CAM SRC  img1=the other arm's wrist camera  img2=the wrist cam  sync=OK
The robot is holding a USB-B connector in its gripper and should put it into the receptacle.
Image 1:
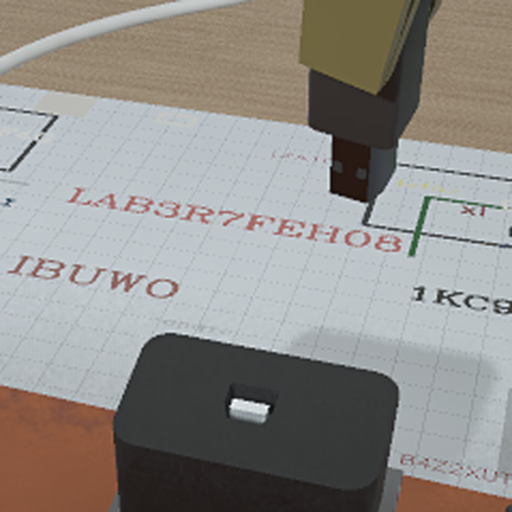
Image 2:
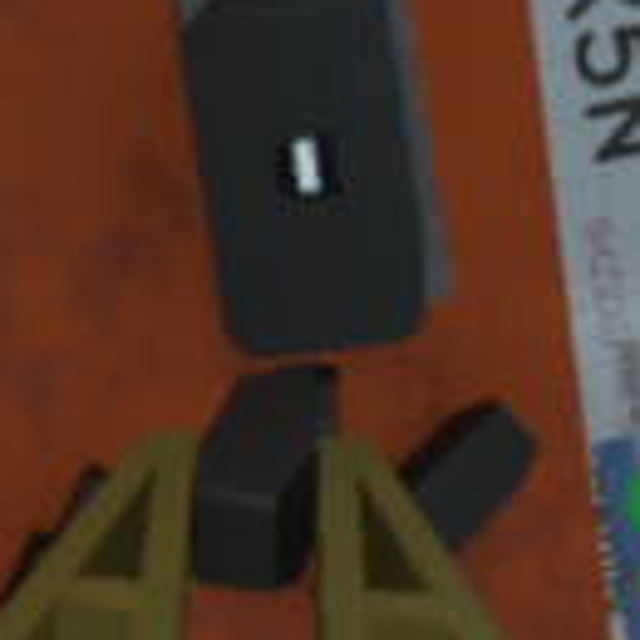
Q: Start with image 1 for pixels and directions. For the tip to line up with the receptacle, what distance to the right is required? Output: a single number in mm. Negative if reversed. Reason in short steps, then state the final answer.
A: Tip at [358, 181], receptacle at [249, 403]
Gap along the axis ≈ 52.3 mm
Pushed straight in, it lands at [330, 418]
Its miss has a component of 82.0 px to the right
Scale that way ≈ 5.85 px/mm
Offset = 82.0 / 5.85 = 14.0 mm
Answer: -14.0
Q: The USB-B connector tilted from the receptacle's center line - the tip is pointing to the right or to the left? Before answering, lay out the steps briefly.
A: Tip at [358, 181]
10 mm back along its center line: [362, 128]
If it were straight, that would be at [365, 124]
The difference has a component of 2.7 px to the left
At about 7.54 px/mm, that's 2.7 / 7.54 = 0.4 mm
Its rear end leans asin(0.4 / 10) = 2° that way, so its tip points to the right
Answer: Right
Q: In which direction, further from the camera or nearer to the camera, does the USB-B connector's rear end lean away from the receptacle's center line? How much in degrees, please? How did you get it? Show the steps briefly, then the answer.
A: Tip at [358, 181]
10 mm back along its center line: [362, 128]
If it were straight, that would be at [365, 124]
The difference has a component of 4.0 px nearer to the camera
At about 4.87 px/mm, that's 4.0 / 4.87 = 0.8 mm
Its rear end leans asin(0.8 / 10) = 5° that way, so its tip points further from the camera
Answer: 5° nearer
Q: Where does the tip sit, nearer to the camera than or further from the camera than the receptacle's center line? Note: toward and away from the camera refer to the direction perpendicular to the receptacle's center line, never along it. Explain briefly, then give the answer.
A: Tip at [358, 181], receptacle at [249, 403]
Gap along the axis ≈ 52.3 mm
Pushed straight in, it lands at [330, 418]
Its miss has a component of 10.2 px nearer to the camera
Scale that way ≈ 4.44 px/mm
Offset = 10.2 / 4.44 = 2.3 mm
Answer: Nearer
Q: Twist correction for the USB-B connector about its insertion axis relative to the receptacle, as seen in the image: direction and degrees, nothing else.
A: counterclockwise 11°
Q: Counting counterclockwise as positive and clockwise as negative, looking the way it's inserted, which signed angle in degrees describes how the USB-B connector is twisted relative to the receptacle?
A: -11°
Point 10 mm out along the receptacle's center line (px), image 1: [251, 365]
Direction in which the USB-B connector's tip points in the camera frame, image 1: [0.14, 0.49, 0.86]
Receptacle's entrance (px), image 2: [305, 166]
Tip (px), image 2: [303, 398]
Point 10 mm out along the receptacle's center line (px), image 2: [301, 182]
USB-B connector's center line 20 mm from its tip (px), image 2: [272, 462]
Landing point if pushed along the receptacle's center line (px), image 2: [324, 273]
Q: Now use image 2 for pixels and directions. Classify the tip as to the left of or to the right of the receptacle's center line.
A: Right
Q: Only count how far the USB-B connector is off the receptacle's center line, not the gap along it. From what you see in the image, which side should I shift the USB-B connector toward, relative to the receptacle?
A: The left
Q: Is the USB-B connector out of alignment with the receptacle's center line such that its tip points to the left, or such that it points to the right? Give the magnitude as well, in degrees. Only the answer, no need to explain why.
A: 5° right
